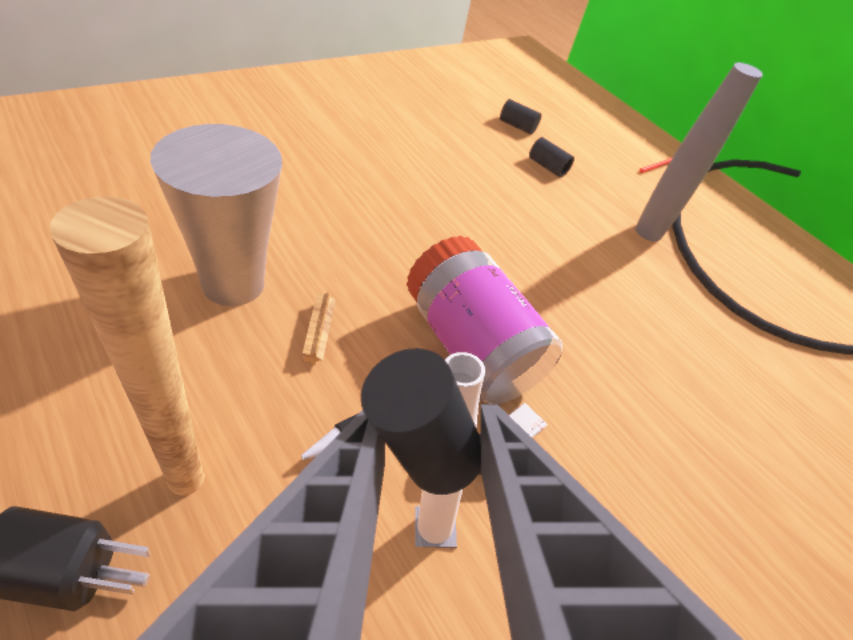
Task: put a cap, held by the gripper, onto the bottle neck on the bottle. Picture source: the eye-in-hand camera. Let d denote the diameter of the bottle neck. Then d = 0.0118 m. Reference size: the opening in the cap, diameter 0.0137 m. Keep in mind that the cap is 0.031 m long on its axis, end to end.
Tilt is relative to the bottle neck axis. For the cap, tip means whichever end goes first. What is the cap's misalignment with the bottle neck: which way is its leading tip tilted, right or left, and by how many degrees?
Right, 18.2 degrees
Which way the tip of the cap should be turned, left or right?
It should be turned to the left.
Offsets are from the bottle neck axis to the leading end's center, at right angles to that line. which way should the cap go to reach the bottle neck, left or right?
right
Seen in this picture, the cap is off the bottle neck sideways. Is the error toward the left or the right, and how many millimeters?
Toward the left, 1 mm
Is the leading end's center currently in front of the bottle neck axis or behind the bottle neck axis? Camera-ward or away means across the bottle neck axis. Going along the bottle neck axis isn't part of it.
In front
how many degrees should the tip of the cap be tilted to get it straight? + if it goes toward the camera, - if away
+5.4°
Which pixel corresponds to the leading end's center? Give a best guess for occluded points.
(445, 456)
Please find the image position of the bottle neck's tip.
(463, 368)
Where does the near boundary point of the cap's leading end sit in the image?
(439, 495)
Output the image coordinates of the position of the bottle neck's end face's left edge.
(442, 364)
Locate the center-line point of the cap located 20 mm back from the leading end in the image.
(421, 414)
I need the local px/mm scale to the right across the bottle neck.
3.6
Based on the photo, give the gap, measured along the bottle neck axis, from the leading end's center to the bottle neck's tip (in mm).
6
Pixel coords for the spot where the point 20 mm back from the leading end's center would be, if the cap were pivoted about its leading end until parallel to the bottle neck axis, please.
(453, 410)
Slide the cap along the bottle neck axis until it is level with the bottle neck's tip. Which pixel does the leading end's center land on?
(443, 469)
